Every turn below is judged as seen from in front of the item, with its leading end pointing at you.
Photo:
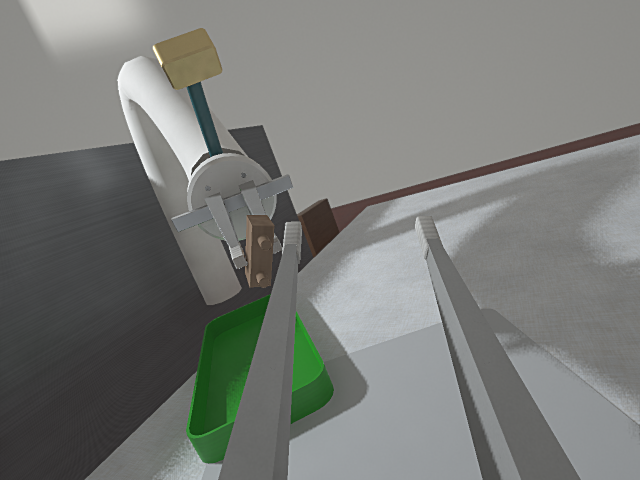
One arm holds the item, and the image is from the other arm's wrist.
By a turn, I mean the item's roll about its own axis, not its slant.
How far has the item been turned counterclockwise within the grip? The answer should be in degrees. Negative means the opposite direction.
-23
